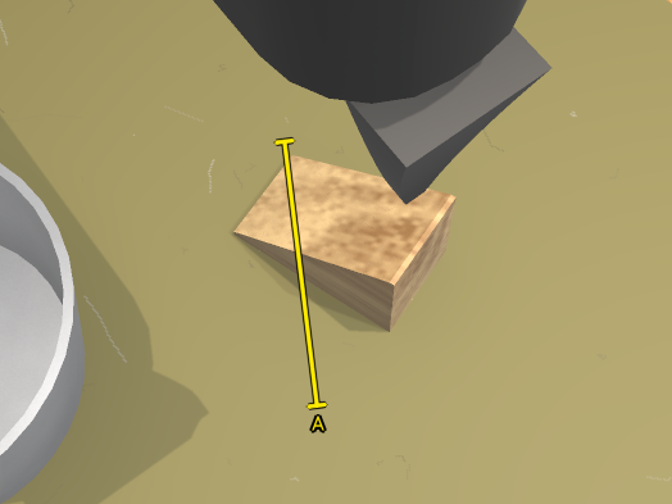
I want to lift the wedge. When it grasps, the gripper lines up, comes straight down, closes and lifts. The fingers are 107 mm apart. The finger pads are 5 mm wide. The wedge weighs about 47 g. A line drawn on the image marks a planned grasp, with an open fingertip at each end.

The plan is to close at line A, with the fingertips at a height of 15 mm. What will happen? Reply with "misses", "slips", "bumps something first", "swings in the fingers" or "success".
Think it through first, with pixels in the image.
Open fingertips: (284, 141) and (317, 405)
Way in: clear.
The fingers overlap it by 11 mm from their tips.
They meet a corner or a slope.
That's too steep for friction to hold.
Answer: slips
